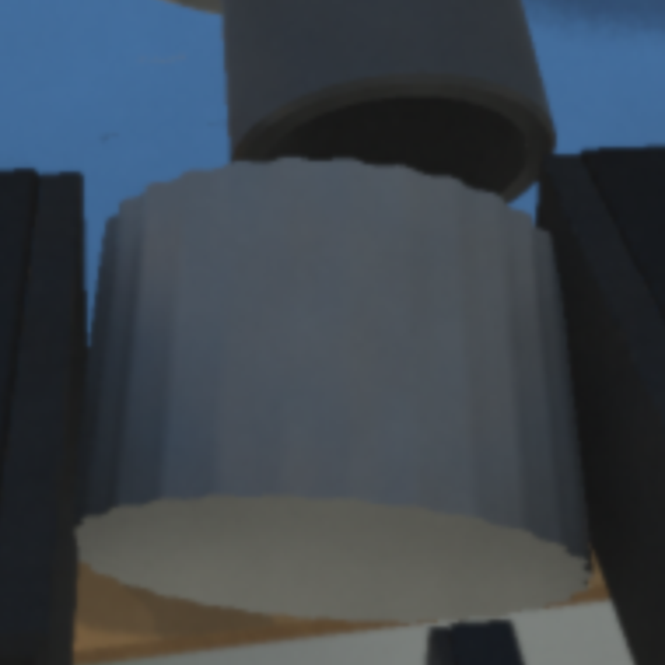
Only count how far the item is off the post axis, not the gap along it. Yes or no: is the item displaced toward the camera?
Yes

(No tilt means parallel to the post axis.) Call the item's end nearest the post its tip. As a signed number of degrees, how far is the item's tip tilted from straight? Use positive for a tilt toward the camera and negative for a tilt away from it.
+3°

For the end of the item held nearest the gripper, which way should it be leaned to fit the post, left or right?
right

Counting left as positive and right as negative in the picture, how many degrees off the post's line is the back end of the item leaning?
7°

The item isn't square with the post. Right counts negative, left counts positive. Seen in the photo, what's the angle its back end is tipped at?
7°

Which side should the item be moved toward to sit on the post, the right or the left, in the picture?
right

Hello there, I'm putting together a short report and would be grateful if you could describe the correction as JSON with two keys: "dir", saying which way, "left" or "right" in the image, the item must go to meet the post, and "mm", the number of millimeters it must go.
{"dir": "right", "mm": 5}

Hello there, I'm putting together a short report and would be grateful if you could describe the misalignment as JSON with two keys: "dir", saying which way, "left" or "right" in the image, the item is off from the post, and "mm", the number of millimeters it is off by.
{"dir": "left", "mm": 5}
